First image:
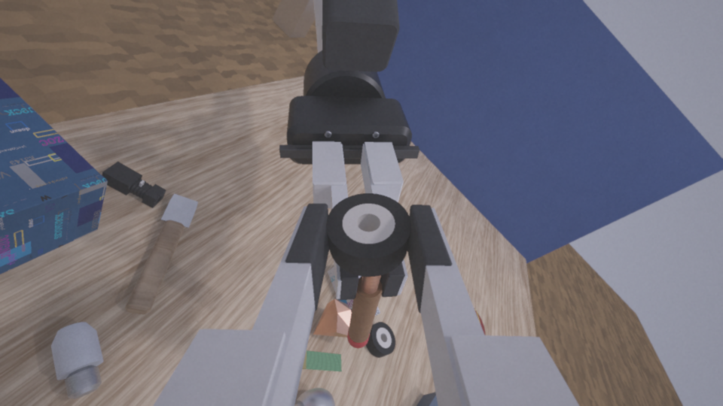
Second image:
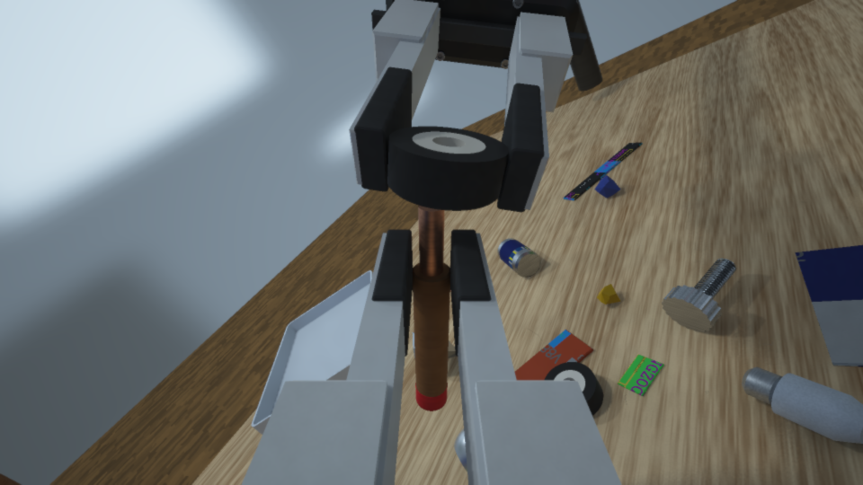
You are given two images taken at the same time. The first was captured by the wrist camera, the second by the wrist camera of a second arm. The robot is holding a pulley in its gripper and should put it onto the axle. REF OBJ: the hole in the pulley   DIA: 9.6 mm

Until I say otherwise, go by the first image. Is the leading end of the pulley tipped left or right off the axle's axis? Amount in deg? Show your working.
Leading end at [368, 243]
10 mm back along its center line: [368, 228]
If it were straight, that would be at [371, 228]
The difference has a component of 2.4 px left
At about 2.43 px/mm, that's 2.4 / 2.43 = 1.0 mm
Its tail end leans asin(1.0 / 10) = 6° that way, so its leading end points right
Answer: Right, 6°
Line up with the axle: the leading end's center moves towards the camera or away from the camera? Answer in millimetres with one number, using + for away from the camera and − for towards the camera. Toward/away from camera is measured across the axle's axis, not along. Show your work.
The first image: leading end at [368, 243], axle at [375, 258]
The second image: leading end at [443, 186], axle at [431, 205]
Let g be the gap along the axis, d the offset away from the first image's camera, and s the offset to the right in the first image
s ≈ -4.4 mm
In the first image it looks 5.8 mm out along the axis: 0.56 g + 0.83 d + 0.02 s = 5.8
In the second image it looks 5.8 mm out along the axis: 0.91 g - 0.39 d + 0.12 s = 5.8
Solving: g = 7.8 mm, d = 1.9 mm
Answer: -1.9
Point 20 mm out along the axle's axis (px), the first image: [381, 231]
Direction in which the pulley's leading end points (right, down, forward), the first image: [0.01, 0.70, 0.72]
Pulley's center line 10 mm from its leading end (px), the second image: [447, 155]
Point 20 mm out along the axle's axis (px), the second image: [431, 144]
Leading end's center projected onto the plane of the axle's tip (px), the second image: [443, 209]
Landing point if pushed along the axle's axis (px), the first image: [366, 253]
